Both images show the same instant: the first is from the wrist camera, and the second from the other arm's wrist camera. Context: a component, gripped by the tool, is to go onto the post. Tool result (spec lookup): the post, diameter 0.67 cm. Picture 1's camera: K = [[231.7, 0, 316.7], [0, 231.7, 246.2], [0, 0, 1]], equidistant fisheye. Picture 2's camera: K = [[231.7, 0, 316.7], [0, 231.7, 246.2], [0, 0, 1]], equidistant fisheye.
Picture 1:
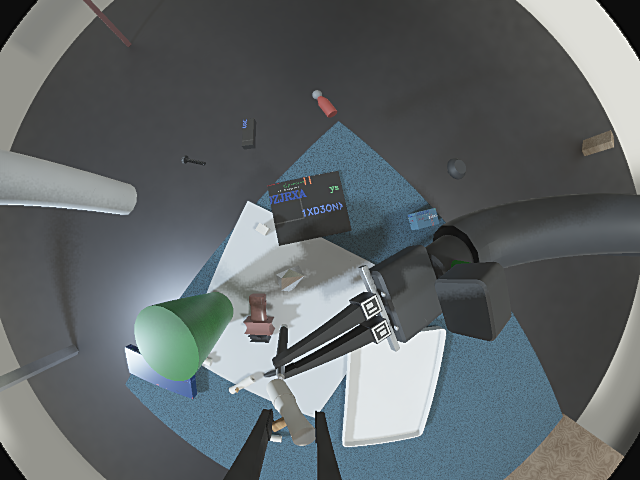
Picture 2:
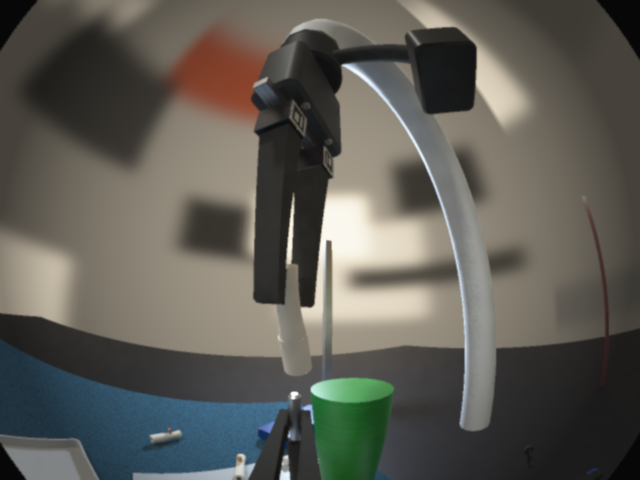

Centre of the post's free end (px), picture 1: x=279, y=378
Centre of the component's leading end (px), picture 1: x=276, y=387
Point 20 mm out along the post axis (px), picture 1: x=278, y=393
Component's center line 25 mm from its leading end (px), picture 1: x=287, y=407
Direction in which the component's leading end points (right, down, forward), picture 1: [-0.41, 0.04, 0.91]
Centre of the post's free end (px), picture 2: x=294, y=393
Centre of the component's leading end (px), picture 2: x=298, y=368
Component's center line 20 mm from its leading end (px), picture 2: x=292, y=335
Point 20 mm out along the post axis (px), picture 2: x=293, y=358
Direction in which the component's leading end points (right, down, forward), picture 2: [0.10, 0.99, 0.10]
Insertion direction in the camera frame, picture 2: [0.00, 0.98, -0.19]
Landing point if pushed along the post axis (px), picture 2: x=298, y=393
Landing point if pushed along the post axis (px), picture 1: x=277, y=376
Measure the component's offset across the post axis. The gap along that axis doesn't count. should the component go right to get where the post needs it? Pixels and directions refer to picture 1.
yes
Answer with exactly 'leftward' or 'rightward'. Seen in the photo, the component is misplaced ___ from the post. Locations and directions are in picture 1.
leftward
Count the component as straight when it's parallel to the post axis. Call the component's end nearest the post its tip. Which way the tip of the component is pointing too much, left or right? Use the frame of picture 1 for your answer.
It points too much to the left.
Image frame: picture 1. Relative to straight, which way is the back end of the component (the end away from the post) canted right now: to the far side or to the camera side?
Camera side
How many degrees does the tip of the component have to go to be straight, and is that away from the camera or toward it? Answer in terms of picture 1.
4.0°, toward the camera
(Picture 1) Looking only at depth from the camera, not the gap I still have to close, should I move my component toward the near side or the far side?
Toward the far side.
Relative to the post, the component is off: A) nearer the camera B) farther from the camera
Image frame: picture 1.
A
